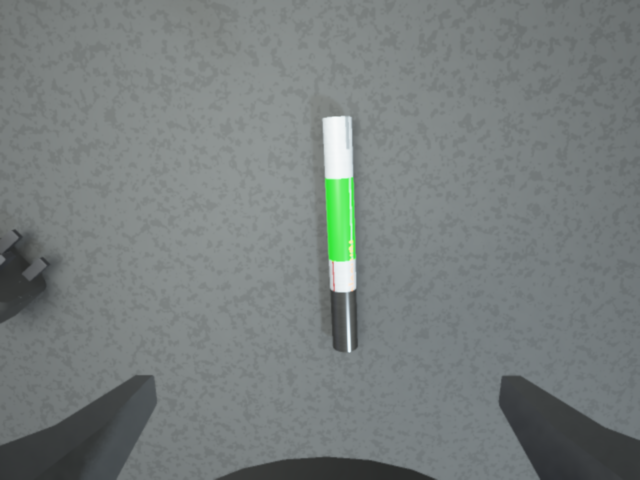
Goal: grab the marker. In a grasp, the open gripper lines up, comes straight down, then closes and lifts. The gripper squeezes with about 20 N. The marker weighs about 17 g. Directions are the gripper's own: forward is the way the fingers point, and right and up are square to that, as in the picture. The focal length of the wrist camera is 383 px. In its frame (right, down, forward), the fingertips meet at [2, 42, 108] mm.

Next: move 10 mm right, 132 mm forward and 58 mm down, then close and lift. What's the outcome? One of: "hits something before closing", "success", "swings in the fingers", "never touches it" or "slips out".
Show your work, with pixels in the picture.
Open fingertips: [267, 341] and [415, 341]
Their height above the table: 4 mm
Way in: clear.
The fingers overlap it by 12 mm from their tips.
Width at the pads: 15 mm
Once gripped, the pads press on it head-on.
Weight: about 17 g
Center of mass: [341, 240], 68 mm horizontally from the middle of where it's gripped
The pads can hold that.
Answer: success

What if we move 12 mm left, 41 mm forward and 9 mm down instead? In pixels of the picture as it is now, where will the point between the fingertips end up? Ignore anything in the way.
[296, 343]

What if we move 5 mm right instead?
[345, 388]

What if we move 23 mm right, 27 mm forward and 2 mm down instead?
[393, 345]

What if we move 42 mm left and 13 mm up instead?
[173, 345]
